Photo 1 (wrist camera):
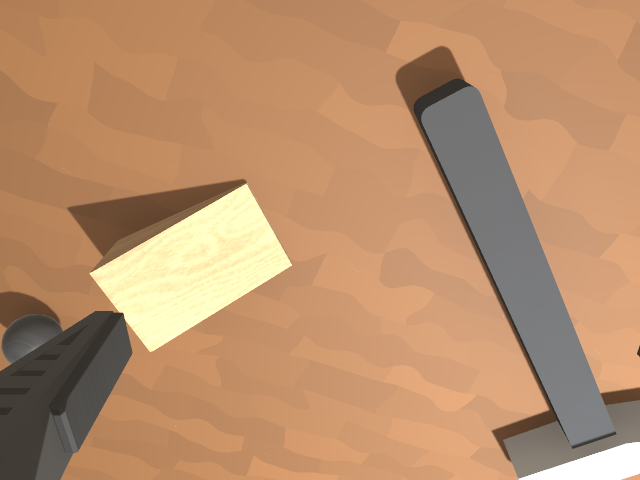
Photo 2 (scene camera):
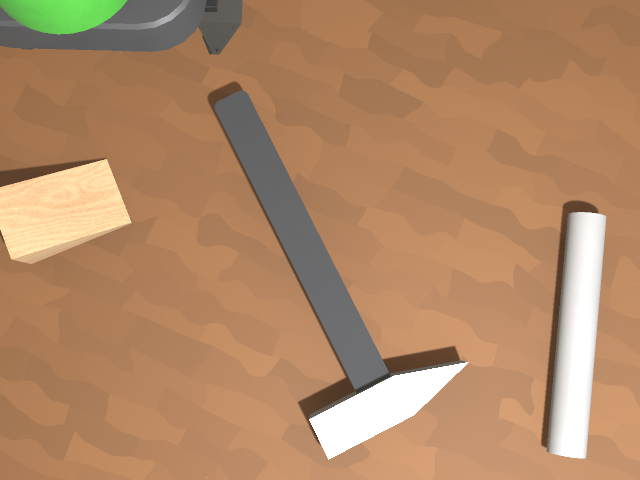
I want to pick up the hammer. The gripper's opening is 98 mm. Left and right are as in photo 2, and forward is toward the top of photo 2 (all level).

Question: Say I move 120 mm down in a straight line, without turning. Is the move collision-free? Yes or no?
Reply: Yes
